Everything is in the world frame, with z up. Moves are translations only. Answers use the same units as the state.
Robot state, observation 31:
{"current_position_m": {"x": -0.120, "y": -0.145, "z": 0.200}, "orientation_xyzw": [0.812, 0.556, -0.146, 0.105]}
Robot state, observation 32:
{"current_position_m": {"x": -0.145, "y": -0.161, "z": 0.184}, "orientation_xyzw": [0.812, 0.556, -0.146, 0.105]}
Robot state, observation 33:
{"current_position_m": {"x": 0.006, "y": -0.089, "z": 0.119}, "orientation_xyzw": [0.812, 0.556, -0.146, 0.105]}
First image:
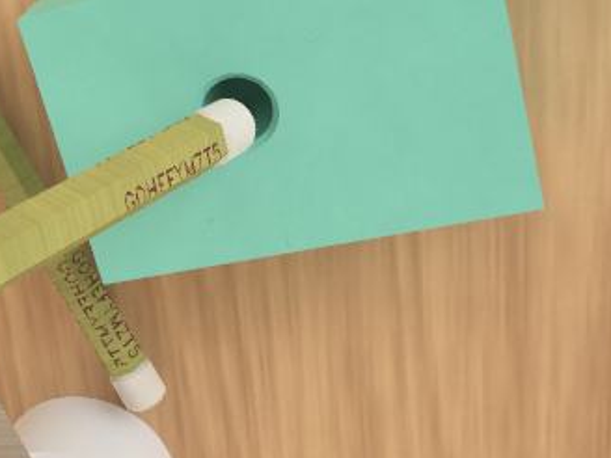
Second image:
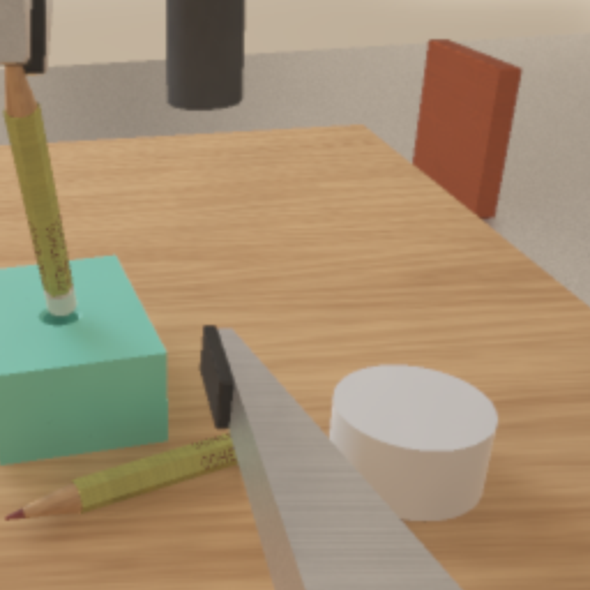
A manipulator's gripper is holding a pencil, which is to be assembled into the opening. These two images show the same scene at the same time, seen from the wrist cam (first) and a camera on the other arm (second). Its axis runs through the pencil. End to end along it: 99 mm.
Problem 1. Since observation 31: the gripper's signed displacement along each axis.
{"x": 0.126, "y": 0.056, "z": -0.081}
